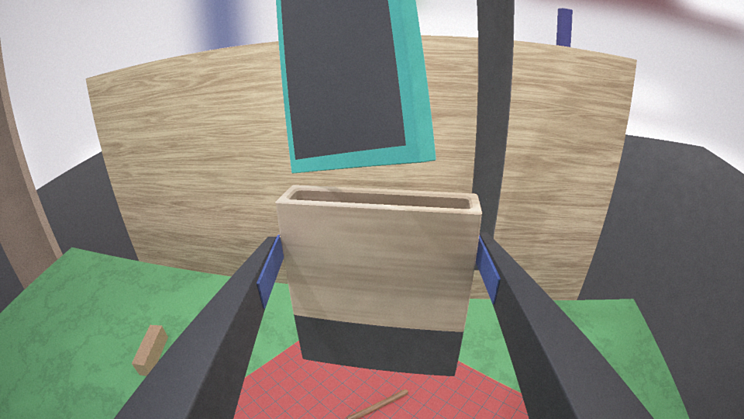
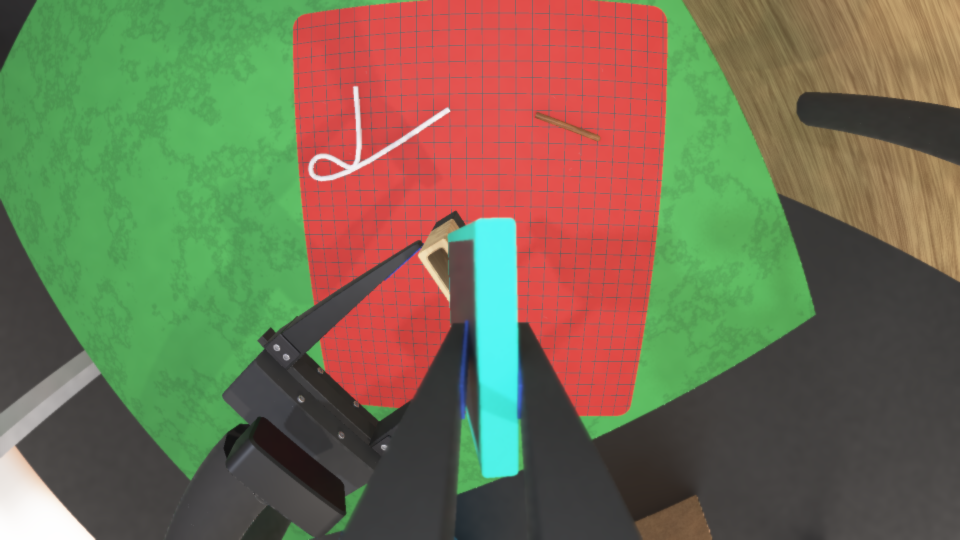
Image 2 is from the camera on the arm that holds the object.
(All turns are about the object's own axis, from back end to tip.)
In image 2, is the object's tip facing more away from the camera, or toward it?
away
